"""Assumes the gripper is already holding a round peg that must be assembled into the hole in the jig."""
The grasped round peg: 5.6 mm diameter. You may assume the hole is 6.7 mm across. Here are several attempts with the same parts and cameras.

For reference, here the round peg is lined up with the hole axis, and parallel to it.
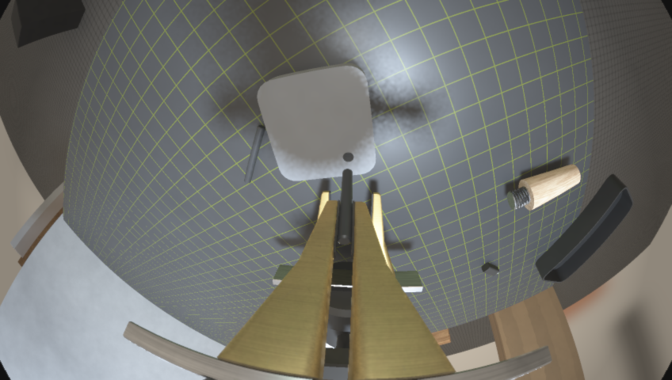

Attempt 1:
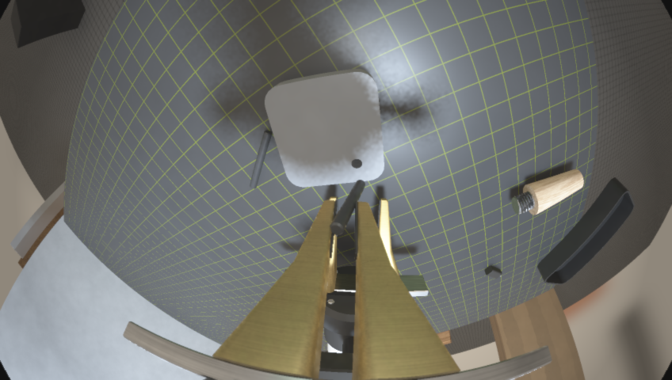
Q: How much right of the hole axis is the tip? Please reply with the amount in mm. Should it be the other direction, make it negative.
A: 1.9

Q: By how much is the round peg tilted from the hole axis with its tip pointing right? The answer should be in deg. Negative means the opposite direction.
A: 11

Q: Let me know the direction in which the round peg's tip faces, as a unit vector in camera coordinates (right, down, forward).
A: [0.28, -0.37, 0.89]

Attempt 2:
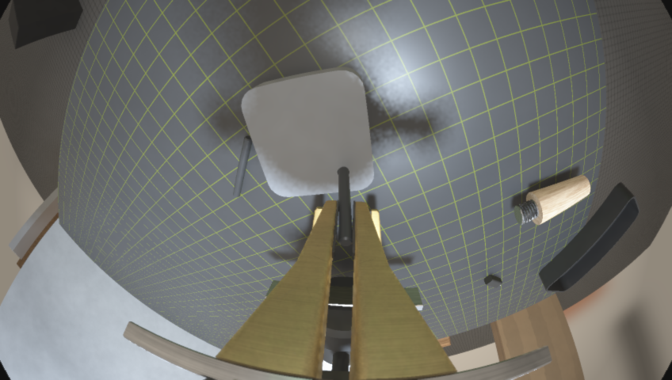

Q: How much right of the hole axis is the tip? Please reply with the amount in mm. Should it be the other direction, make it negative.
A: 0.1

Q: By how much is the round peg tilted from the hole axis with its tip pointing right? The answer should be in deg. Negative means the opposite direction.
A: -3

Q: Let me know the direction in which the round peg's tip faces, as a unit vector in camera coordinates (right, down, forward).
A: [0.01, -0.64, 0.77]
